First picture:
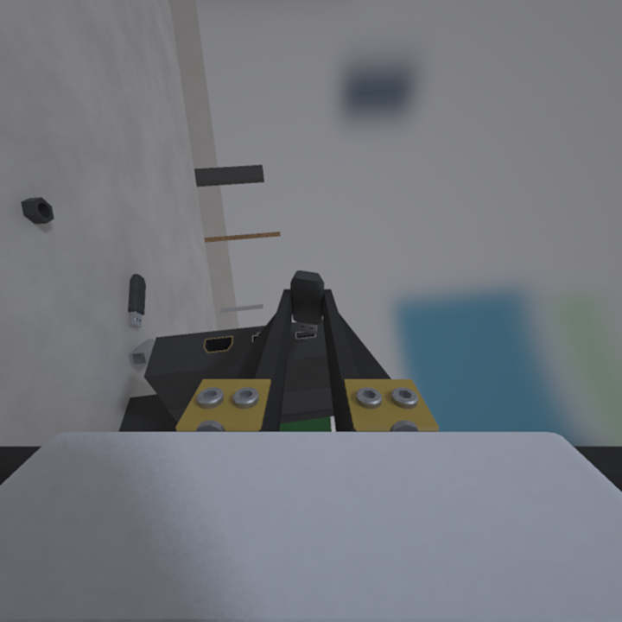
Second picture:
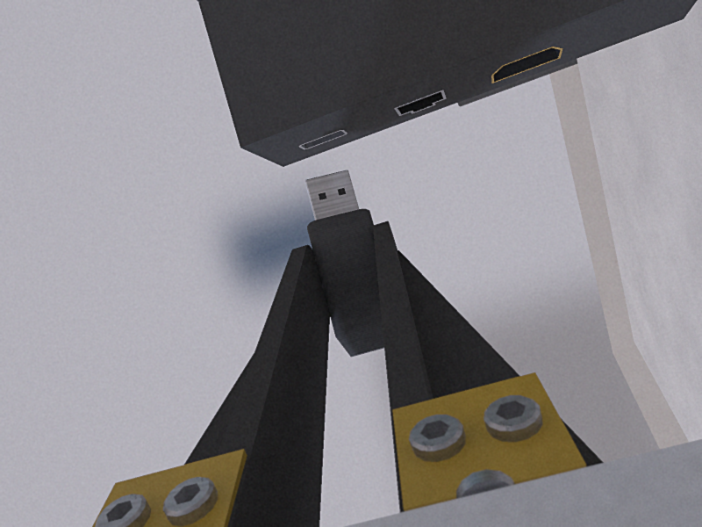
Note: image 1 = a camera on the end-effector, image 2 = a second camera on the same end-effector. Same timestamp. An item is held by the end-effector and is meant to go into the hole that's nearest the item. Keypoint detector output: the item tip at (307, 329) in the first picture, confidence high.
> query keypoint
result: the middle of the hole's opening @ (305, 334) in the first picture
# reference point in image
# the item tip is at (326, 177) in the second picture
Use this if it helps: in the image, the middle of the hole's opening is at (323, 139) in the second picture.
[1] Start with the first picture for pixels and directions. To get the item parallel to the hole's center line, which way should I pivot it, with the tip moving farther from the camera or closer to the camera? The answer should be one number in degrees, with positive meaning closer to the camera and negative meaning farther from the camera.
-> 7
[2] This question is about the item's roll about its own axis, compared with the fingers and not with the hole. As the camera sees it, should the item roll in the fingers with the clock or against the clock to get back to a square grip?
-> against the clock
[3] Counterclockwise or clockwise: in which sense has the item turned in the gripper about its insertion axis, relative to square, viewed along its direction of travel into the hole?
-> Clockwise
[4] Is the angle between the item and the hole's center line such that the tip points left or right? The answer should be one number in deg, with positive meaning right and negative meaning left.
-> 0
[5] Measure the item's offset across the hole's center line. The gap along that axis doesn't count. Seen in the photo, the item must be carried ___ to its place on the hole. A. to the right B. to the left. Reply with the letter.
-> B
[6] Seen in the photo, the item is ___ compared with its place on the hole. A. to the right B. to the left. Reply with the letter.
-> A
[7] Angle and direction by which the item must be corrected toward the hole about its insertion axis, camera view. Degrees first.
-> 19° counterclockwise
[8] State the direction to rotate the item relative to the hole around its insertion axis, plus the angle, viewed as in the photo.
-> counterclockwise, 19°
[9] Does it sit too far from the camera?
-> No.
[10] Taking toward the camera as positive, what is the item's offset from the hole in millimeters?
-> 5.6 mm
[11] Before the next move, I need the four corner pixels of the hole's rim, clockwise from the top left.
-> (296, 332), (314, 330), (315, 336), (296, 338)
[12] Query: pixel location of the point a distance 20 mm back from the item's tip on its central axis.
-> (307, 310)
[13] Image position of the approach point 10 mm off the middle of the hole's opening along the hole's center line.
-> (305, 324)
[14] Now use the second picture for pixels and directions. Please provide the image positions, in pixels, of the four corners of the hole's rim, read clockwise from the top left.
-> (300, 145), (341, 130), (345, 134), (305, 148)
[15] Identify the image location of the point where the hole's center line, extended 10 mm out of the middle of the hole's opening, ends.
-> (333, 173)
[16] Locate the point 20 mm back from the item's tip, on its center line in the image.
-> (345, 246)
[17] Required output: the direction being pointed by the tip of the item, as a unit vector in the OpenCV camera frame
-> [-0.26, -0.95, 0.19]
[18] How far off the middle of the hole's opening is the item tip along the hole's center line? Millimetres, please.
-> 11.8 mm
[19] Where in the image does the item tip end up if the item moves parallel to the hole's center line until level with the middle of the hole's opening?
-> (314, 136)
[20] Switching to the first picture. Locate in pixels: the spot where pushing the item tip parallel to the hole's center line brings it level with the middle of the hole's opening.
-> (307, 341)
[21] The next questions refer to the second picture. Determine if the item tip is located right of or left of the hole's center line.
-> Left
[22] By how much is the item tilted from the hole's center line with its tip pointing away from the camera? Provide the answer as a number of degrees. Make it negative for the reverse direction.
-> 7
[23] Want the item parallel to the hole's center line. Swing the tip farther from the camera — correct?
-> No
